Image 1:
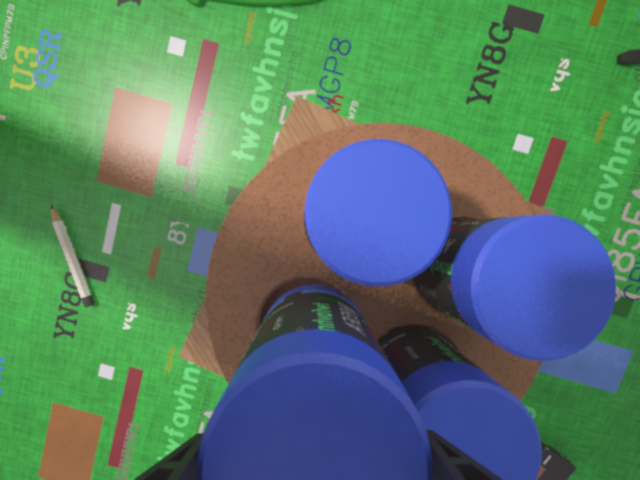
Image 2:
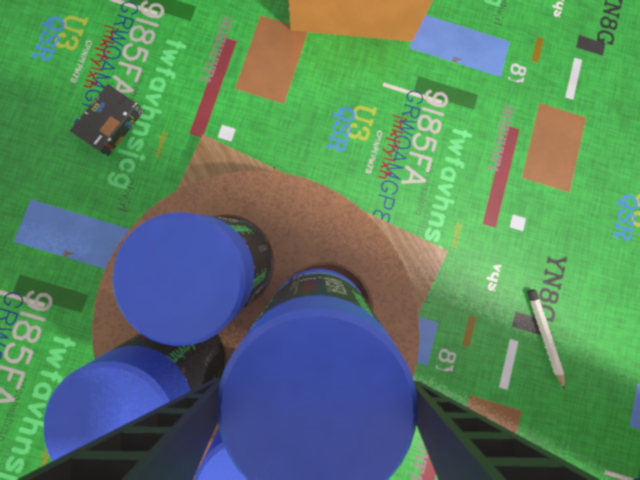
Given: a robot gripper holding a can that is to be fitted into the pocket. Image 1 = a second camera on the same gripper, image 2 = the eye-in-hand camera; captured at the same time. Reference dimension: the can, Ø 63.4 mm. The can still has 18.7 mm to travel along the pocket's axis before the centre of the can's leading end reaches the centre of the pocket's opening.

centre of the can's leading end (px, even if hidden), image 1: (314, 335)
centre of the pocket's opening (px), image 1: (306, 326)
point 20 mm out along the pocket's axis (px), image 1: (306, 336)
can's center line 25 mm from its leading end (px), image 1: (314, 351)
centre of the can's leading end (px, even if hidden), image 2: (318, 316)
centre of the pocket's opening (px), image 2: (325, 310)
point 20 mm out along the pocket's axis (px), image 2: (325, 317)
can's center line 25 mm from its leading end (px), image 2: (318, 328)
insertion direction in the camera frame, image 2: [0.01, -0.01, 1.00]
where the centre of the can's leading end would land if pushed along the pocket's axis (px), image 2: (318, 309)
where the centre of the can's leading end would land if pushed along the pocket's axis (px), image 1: (314, 326)
